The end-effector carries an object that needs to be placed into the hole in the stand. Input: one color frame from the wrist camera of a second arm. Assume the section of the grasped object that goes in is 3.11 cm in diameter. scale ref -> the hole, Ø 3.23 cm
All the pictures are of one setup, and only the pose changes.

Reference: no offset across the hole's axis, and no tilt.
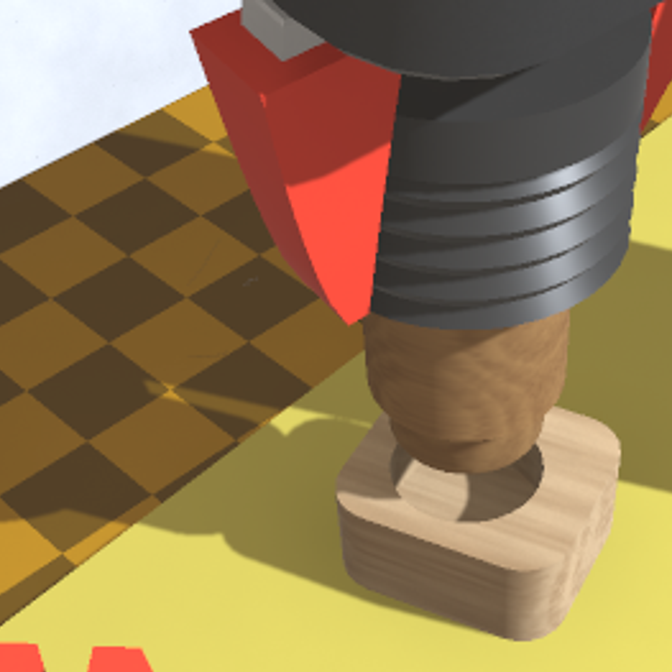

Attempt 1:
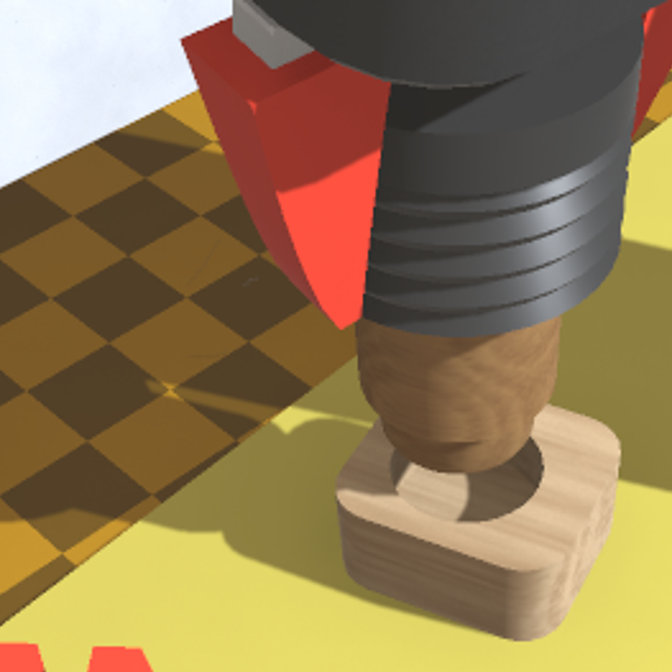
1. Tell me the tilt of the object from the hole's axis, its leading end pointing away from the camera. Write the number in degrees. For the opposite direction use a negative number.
1
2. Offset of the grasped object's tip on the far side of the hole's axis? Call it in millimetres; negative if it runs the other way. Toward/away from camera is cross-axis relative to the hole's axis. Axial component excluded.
1.7
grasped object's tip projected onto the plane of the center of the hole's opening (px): [458, 459]

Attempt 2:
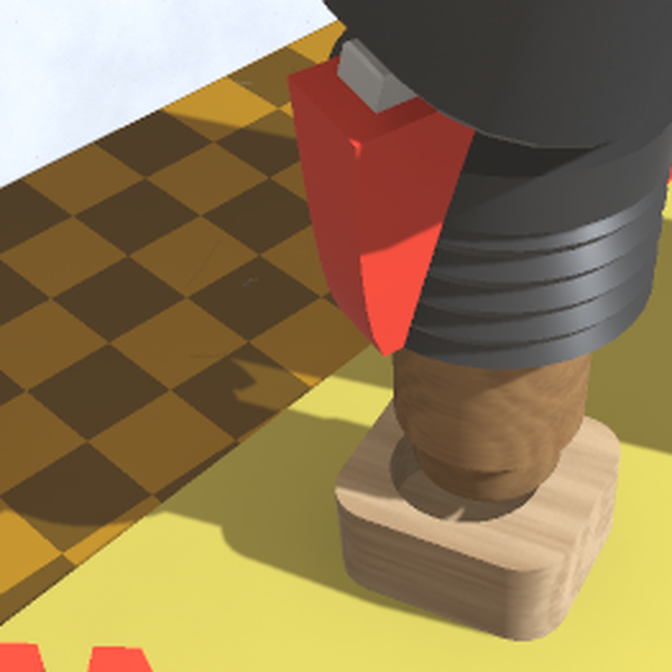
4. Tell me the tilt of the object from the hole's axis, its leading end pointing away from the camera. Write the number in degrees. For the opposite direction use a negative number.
0
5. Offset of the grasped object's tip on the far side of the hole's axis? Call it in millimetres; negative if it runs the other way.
3.4
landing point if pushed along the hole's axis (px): [486, 454]

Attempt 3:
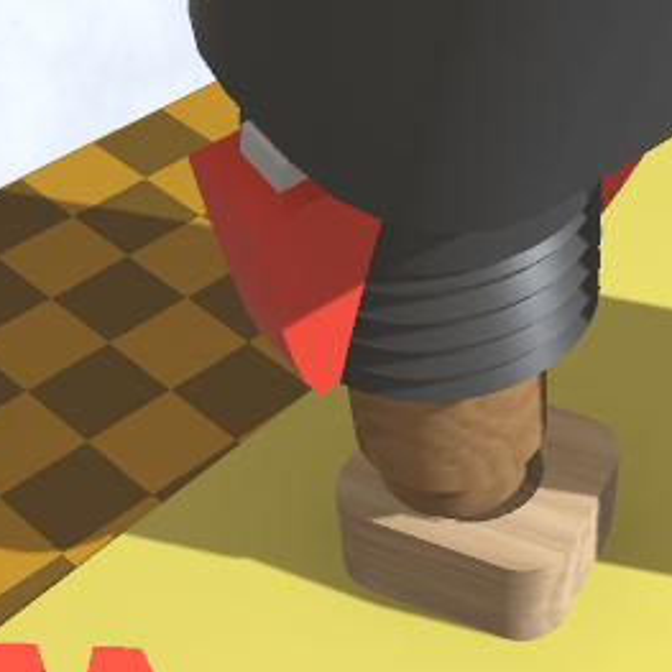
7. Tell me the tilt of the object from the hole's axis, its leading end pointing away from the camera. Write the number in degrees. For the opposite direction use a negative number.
3
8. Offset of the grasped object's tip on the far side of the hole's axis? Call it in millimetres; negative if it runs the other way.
-0.9
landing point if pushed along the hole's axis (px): [454, 468]

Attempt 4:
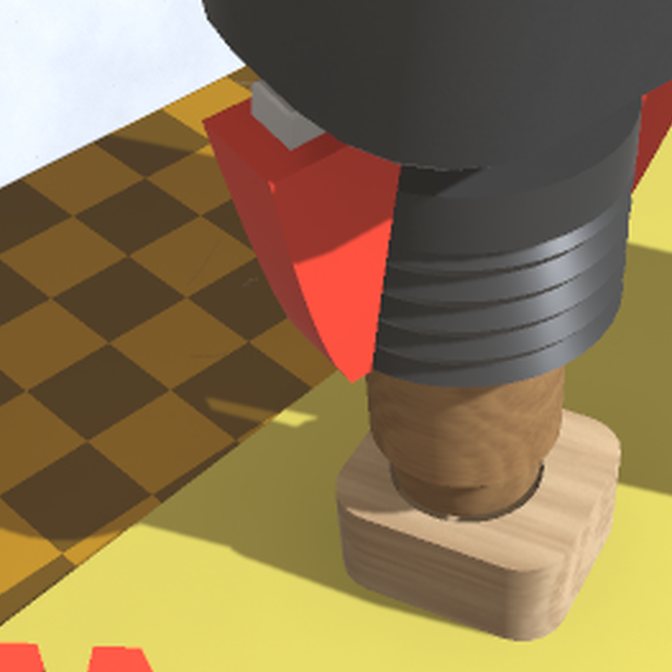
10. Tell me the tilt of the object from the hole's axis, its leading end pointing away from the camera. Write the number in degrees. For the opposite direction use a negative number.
0
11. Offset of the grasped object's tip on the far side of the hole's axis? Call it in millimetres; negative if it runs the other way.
0.2
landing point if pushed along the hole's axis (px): [466, 464]

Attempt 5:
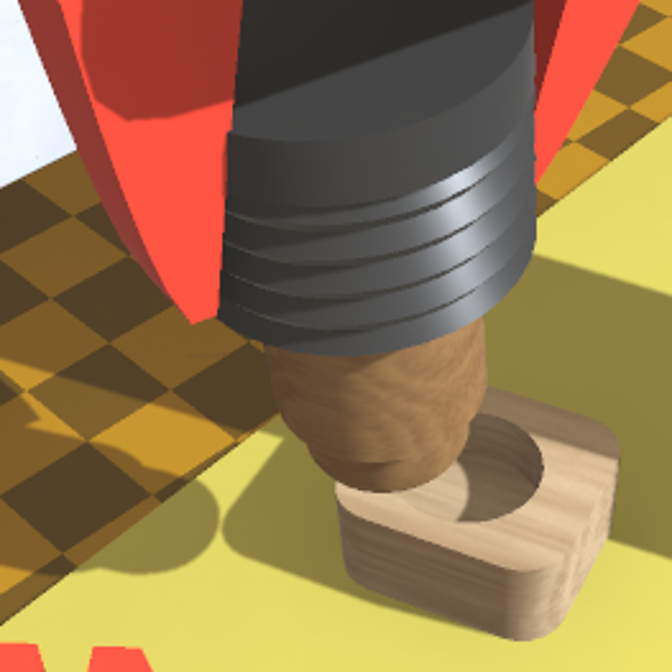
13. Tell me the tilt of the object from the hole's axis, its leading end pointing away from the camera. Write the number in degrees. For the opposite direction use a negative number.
2
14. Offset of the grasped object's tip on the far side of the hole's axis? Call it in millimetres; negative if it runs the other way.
-12.7
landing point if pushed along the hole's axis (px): [393, 512]

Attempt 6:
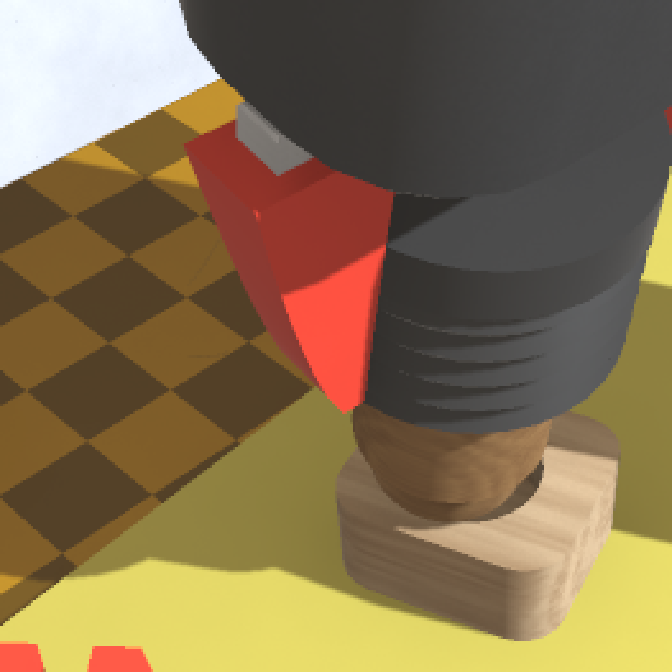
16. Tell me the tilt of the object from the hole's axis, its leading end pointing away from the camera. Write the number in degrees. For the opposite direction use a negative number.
9
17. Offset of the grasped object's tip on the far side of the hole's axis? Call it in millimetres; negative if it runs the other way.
-4.2
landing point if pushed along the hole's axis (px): [446, 480]

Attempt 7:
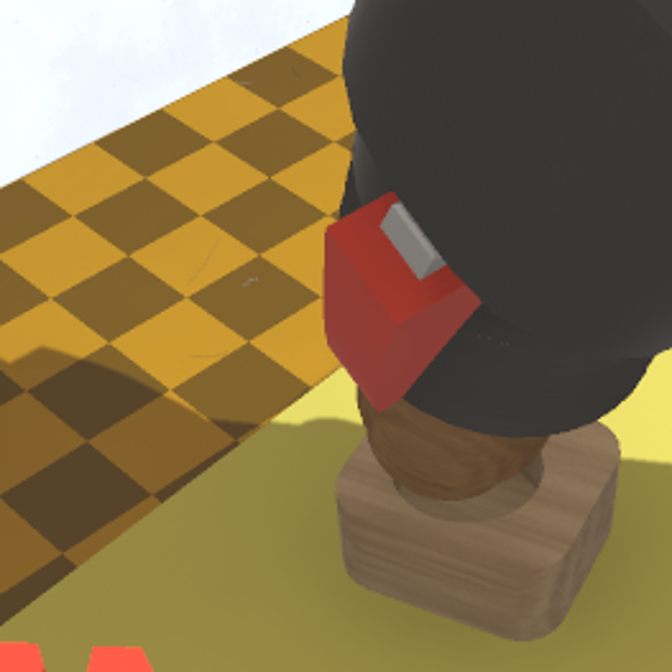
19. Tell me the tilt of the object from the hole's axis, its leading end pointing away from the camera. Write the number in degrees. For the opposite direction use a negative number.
14
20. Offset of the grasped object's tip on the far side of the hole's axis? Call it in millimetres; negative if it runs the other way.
-2.7
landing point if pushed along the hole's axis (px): [442, 475]
